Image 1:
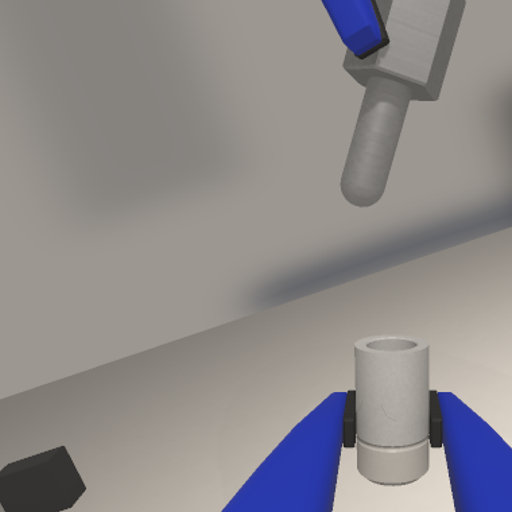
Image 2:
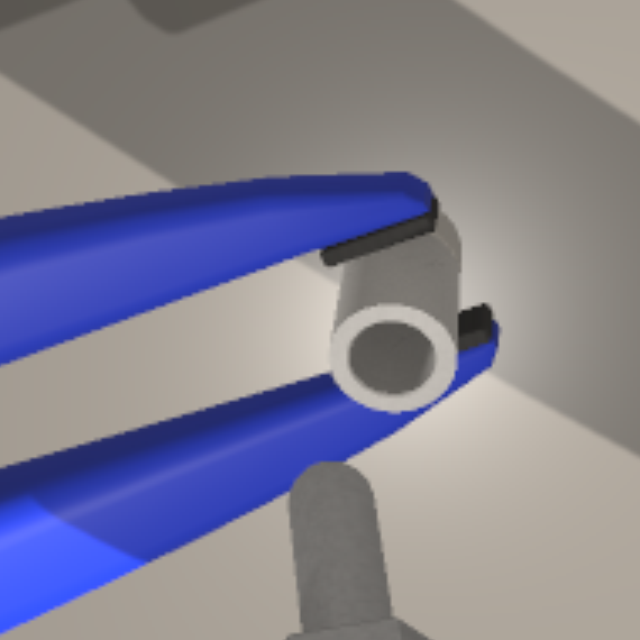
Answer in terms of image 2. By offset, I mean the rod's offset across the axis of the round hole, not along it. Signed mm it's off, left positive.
6 mm
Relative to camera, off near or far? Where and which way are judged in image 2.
Near
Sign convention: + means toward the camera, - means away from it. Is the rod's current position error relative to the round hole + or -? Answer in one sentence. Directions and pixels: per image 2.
The error is +.
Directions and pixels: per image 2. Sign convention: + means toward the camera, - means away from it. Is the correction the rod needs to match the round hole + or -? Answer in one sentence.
The correction is -.
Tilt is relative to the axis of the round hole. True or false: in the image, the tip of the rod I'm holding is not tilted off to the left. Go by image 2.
False
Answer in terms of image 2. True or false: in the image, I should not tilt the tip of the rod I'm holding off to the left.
True
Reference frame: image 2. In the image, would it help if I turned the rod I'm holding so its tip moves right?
Yes
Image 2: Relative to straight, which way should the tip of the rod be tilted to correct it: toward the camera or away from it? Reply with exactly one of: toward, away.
away
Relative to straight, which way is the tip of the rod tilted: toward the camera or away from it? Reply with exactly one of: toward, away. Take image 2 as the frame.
toward
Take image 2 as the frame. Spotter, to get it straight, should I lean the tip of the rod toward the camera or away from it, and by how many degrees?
Away from the camera, 12°
